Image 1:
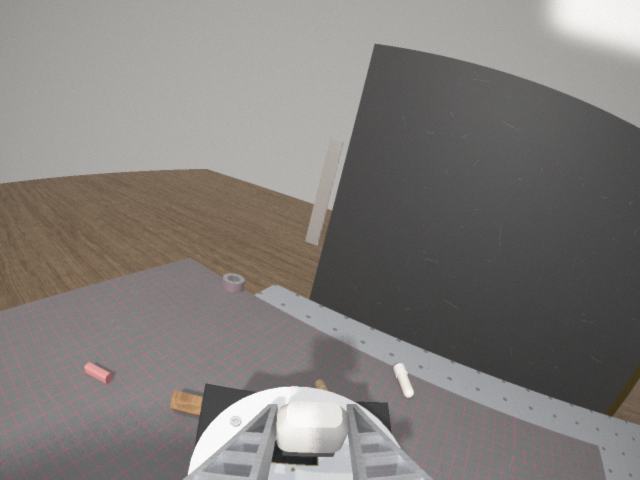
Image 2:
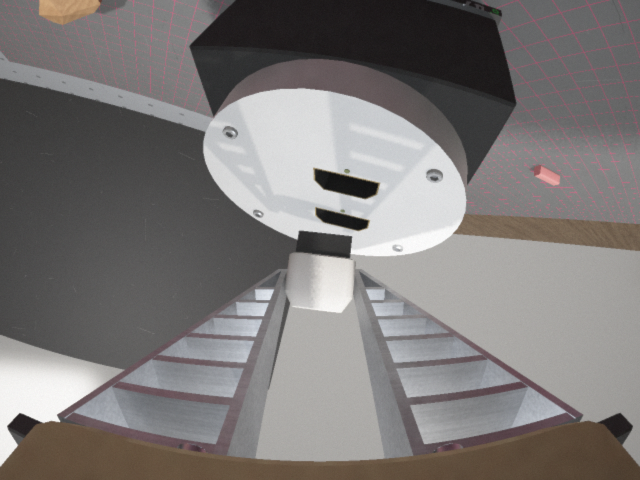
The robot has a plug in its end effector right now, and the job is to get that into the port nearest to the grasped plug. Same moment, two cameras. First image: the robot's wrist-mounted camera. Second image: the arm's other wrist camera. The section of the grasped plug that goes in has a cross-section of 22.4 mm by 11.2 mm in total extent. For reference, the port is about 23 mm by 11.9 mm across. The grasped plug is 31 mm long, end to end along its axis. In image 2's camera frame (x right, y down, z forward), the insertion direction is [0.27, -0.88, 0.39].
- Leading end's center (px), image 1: (307, 445)
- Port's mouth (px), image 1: (293, 452)
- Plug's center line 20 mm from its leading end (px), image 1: (311, 427)
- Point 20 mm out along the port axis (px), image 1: (302, 442)
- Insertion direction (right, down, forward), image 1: [-0.26, 0.74, 0.62]
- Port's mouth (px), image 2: (341, 220)
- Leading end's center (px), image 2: (325, 236)
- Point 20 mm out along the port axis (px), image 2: (329, 262)
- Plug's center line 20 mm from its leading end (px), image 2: (319, 282)
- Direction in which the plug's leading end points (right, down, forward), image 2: [0.12, -0.96, 0.25]
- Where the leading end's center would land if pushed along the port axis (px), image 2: (330, 219)
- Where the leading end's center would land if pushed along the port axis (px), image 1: (303, 449)
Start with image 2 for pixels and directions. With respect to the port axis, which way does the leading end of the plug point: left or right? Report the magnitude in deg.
9.1 deg left
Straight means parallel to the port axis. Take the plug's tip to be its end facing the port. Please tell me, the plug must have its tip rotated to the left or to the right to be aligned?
To the right.
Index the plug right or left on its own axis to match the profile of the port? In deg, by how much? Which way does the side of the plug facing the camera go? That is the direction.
1.1 deg left
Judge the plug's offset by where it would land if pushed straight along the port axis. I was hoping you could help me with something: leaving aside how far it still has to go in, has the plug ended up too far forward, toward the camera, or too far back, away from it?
back
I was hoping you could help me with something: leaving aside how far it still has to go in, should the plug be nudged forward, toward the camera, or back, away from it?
forward
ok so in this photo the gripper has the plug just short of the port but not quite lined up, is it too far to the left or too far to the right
too far to the left
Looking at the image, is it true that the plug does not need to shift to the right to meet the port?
No
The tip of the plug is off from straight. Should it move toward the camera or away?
away
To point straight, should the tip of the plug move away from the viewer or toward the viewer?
away
